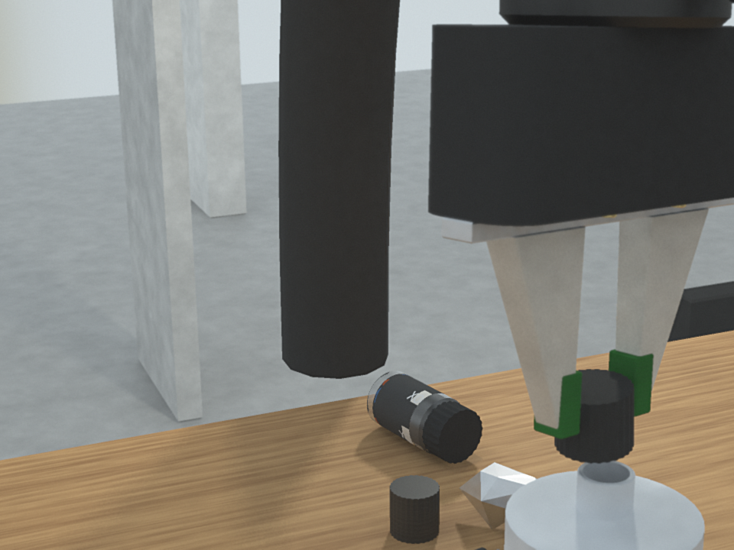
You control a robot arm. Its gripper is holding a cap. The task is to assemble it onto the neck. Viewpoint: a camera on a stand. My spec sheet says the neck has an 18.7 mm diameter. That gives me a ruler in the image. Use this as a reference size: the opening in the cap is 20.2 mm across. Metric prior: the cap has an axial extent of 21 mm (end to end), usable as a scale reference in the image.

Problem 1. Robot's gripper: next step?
Tilt the cap's upper end 3° right and 3° to the far side, pivoting on its bottom. Shift the cap 4 mm right and 3 mm to the near side. Then guide it straight on.
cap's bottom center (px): (594, 443)
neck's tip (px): (606, 472)
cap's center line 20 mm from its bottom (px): (593, 389)
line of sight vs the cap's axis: 61°
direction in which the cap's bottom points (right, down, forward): [0.07, 0.93, 0.37]
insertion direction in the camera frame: [0.01, 0.95, 0.32]
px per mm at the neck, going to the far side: 1.4
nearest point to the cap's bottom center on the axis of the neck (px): (607, 449)
